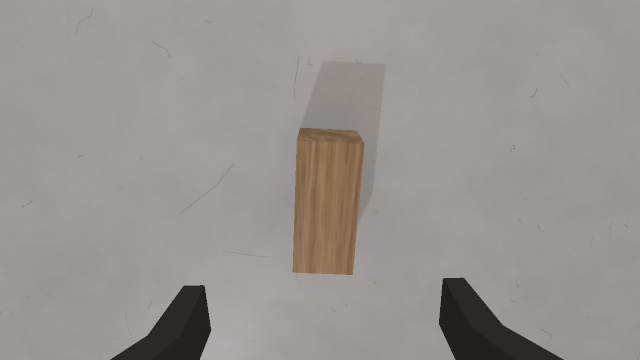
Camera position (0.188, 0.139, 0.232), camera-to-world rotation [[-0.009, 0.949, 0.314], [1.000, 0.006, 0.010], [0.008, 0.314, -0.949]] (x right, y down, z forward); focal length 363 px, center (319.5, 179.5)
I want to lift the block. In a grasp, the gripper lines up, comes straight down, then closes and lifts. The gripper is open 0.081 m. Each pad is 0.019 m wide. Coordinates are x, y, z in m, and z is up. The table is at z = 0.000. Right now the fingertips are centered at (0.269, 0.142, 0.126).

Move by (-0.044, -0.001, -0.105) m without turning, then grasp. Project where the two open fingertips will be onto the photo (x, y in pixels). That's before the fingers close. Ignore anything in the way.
(251, 128) and (390, 124)

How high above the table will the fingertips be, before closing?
0.021 m

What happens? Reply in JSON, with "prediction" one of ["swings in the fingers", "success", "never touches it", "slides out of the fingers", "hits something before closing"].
{"prediction": "success"}

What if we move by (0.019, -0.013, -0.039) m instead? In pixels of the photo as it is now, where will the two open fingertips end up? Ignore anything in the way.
(208, 287) and (382, 282)

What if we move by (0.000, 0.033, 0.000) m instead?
(302, 309) and (534, 302)

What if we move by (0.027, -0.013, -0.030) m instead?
(203, 314) and (383, 309)

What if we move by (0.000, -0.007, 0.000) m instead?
(188, 308) and (421, 302)
